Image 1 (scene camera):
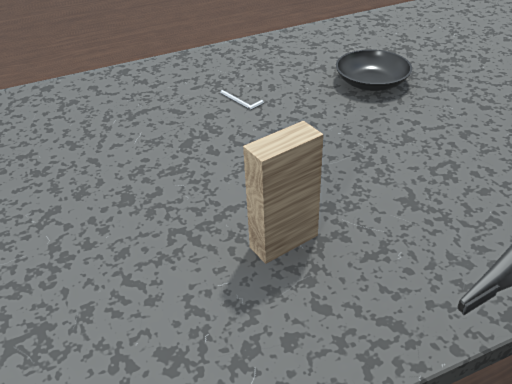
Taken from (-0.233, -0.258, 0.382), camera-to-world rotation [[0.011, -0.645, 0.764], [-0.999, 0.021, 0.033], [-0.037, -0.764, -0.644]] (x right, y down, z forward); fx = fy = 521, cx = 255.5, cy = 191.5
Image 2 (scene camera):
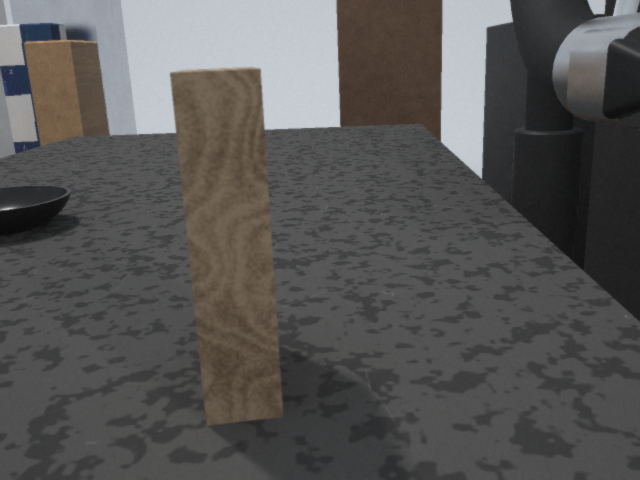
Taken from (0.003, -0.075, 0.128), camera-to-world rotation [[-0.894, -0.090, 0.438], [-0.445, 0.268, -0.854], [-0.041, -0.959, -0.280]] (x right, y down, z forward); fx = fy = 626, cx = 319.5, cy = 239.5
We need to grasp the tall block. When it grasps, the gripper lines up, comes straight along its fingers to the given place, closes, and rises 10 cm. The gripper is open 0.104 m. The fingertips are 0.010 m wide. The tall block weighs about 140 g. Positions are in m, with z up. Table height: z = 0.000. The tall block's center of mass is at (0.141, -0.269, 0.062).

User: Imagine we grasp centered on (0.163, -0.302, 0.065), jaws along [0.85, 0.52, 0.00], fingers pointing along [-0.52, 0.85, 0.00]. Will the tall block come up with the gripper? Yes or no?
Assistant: No
